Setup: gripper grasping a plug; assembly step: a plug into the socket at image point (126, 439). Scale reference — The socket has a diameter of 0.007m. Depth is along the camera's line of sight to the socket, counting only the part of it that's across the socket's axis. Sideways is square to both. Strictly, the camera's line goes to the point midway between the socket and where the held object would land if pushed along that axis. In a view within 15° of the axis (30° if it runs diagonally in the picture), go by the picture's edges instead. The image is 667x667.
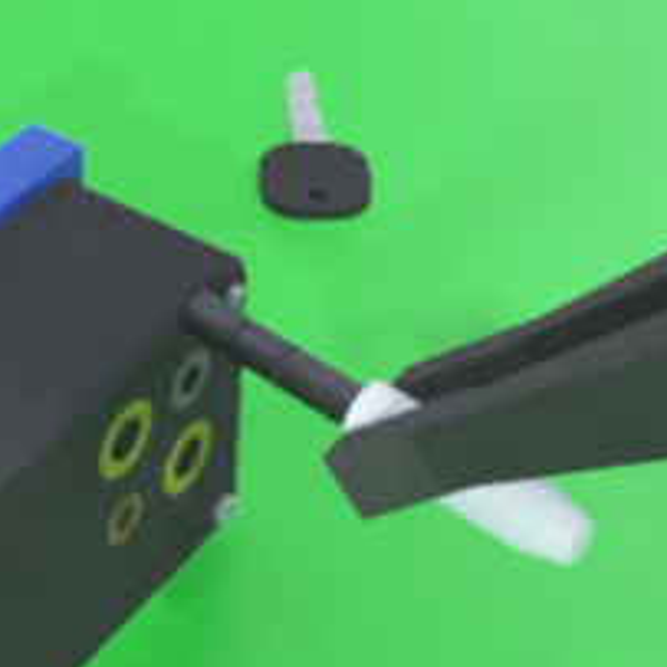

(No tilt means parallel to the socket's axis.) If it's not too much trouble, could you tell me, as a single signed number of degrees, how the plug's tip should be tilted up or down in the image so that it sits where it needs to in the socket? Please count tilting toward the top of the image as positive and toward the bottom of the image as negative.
-5°

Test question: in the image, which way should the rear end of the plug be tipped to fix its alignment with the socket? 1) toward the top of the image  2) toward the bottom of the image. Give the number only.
1

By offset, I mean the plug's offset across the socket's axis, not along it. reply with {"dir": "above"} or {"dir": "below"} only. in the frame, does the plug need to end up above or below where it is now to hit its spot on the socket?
{"dir": "below"}
